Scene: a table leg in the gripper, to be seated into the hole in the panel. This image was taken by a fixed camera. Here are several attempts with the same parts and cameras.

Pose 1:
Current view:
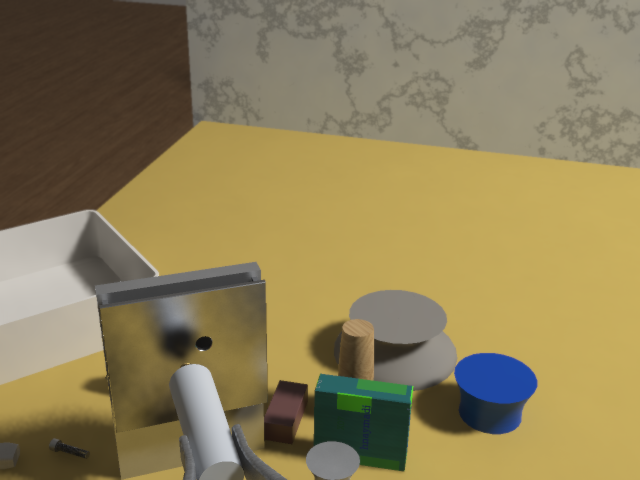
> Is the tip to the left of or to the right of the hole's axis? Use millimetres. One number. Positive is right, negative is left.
-13.6
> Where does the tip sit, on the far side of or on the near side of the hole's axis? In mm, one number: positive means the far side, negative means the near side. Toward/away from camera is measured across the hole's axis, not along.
7.1
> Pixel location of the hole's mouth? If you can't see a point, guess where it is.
(204, 343)
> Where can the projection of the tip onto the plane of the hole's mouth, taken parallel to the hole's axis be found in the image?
(184, 361)

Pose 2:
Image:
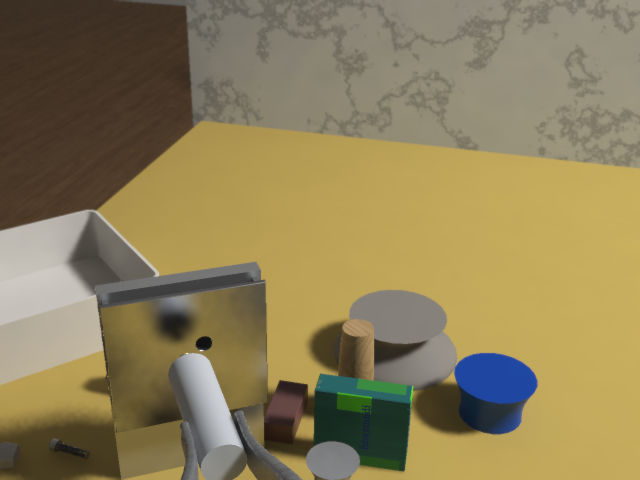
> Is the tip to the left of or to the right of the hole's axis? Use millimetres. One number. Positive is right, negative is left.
-12.5
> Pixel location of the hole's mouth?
(204, 343)
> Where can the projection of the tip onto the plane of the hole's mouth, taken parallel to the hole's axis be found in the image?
(181, 348)
